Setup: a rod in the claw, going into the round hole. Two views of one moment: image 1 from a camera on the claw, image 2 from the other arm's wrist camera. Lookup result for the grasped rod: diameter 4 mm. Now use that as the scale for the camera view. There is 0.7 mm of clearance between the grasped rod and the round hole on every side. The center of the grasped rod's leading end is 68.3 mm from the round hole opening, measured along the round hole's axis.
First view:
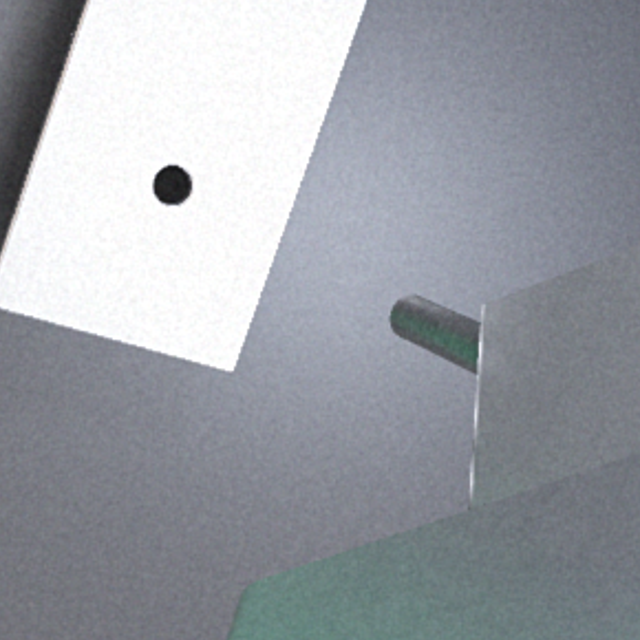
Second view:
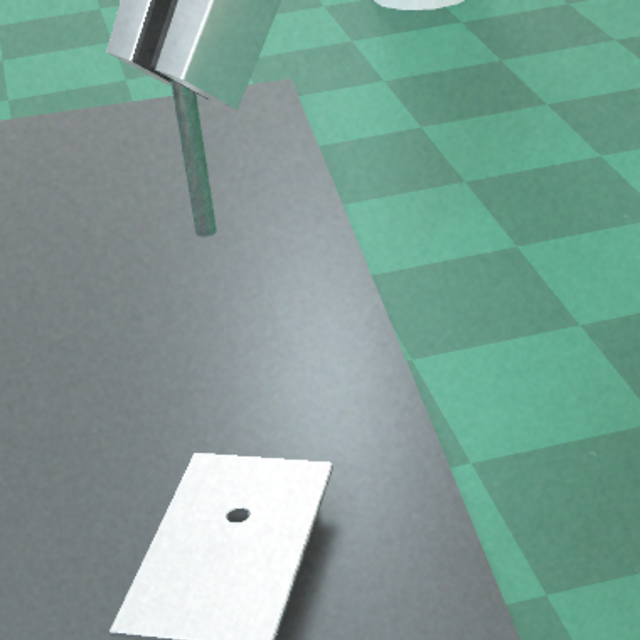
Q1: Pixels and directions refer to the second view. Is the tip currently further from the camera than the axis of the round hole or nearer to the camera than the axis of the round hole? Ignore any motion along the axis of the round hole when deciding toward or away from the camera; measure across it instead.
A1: further

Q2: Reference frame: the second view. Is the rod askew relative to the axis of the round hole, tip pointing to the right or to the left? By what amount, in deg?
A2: 0 deg

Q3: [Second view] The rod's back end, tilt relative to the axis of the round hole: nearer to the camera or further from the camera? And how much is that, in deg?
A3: 0 deg

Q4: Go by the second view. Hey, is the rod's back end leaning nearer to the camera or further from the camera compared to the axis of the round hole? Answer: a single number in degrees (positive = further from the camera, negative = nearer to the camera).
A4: 0
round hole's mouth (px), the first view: [173, 185]
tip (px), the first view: [409, 316]
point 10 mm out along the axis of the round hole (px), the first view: [200, 197]
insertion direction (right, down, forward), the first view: [-0.54, -0.28, 0.79]
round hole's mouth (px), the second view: [237, 514]
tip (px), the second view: [206, 231]
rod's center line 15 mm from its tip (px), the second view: [193, 152]
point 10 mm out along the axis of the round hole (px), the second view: [232, 480]
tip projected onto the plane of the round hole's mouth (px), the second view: [249, 508]
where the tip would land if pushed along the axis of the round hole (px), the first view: [152, 197]
